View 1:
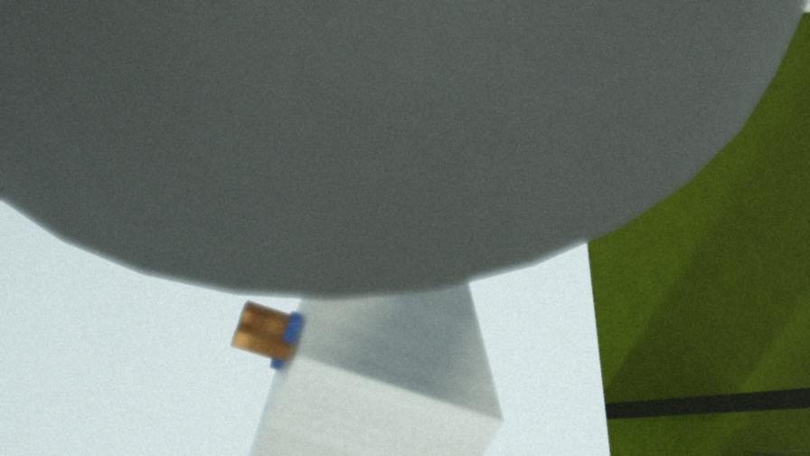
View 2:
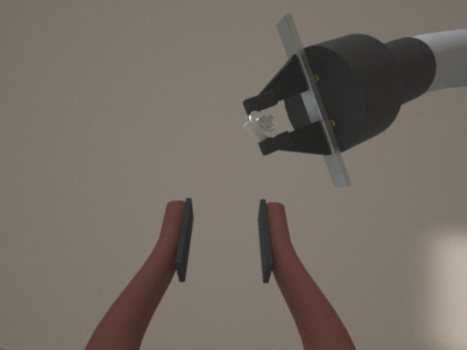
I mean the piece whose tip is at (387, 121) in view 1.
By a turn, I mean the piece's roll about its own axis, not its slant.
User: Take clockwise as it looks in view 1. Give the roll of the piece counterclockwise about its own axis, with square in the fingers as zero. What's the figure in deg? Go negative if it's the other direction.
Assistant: -24
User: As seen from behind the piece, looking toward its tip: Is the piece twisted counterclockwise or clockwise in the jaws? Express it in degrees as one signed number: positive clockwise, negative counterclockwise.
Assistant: 24
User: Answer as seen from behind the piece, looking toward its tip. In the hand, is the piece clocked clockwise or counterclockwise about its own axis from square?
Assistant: Clockwise
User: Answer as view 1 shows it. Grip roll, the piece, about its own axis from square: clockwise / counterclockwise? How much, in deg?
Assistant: Clockwise, 24 degrees
